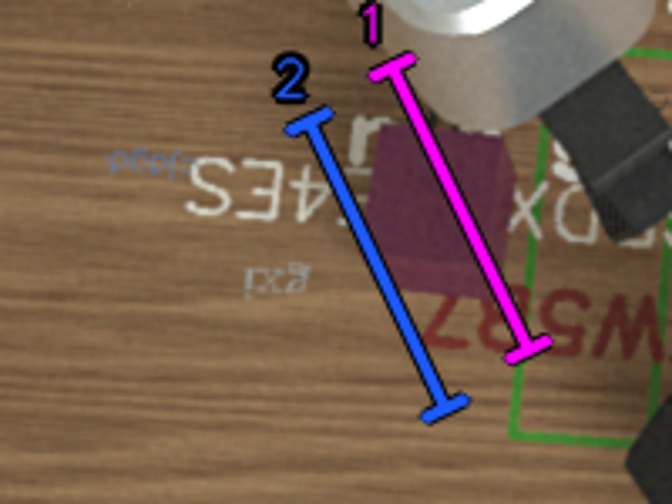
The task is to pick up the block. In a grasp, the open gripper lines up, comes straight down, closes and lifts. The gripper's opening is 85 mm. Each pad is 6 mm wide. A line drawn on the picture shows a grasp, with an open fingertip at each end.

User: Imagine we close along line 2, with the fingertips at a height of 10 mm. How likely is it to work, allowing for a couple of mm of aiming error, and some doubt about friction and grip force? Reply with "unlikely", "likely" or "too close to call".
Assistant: unlikely
